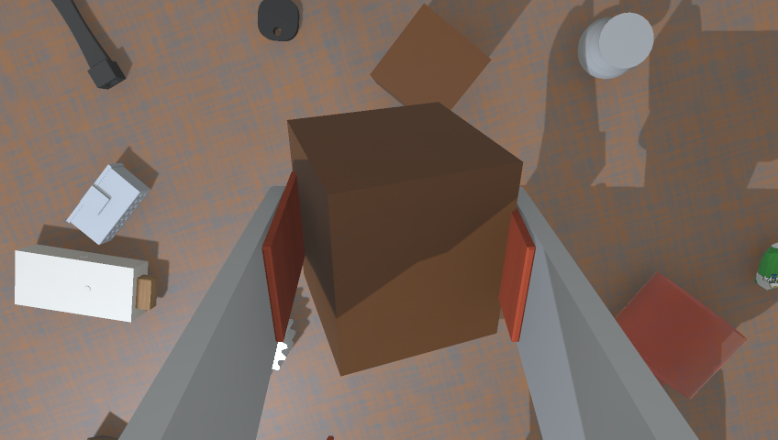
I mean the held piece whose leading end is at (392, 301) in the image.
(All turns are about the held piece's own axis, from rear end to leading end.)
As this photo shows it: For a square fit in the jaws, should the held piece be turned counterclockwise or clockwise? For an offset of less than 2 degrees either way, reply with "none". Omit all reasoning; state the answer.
clockwise

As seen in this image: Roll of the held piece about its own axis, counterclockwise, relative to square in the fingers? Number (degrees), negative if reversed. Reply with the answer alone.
20
